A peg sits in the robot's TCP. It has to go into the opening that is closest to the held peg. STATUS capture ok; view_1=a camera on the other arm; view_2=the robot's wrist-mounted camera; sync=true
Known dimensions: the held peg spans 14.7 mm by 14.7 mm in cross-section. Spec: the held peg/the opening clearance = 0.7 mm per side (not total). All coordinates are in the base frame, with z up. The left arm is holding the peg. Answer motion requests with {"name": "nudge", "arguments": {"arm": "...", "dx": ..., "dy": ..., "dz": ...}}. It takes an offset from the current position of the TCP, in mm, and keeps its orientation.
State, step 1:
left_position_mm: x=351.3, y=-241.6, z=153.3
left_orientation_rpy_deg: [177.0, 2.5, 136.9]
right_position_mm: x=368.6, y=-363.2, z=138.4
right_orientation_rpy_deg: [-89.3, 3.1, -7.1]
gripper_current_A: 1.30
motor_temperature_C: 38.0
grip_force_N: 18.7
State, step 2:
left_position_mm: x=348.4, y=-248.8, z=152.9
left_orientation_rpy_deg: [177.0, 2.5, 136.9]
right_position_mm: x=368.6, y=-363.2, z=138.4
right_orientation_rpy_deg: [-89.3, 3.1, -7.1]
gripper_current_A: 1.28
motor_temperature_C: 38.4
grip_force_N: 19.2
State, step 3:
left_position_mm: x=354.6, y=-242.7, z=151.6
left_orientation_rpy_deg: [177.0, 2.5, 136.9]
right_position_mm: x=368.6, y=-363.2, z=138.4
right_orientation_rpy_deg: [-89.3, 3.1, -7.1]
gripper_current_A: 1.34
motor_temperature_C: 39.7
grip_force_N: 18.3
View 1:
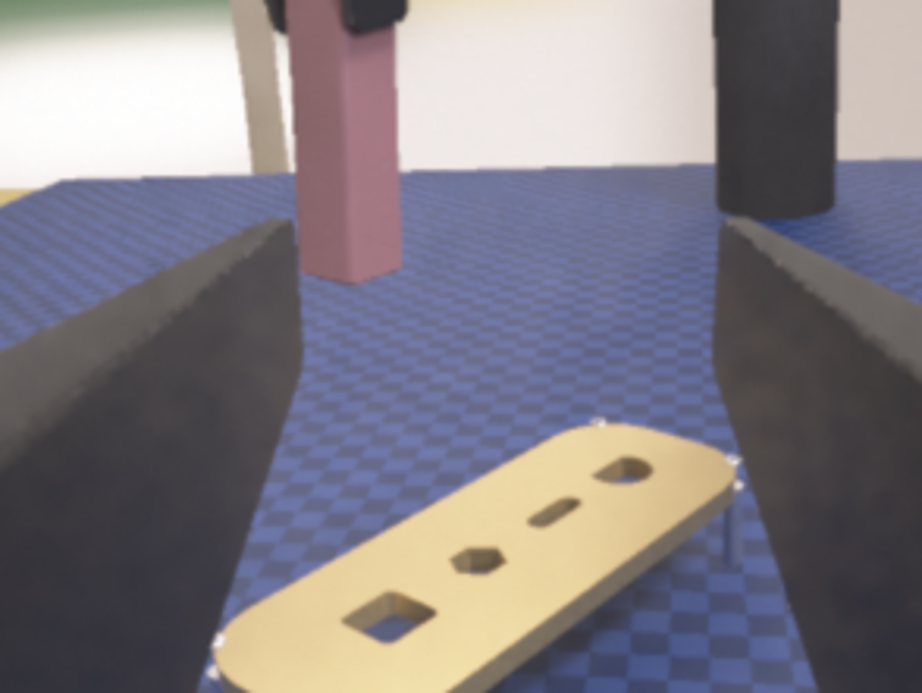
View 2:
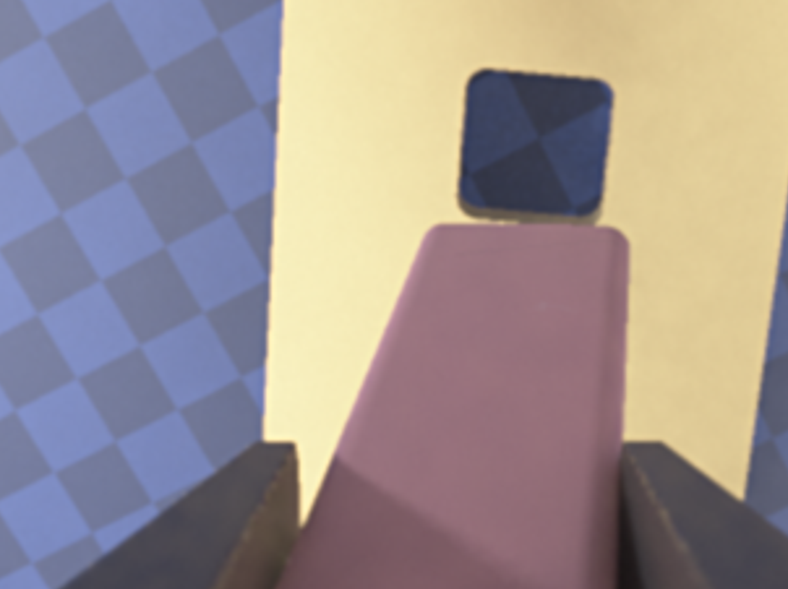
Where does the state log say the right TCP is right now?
x=368.6, y=-363.2, z=138.4
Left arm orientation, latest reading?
[177.0, 2.5, 136.9]
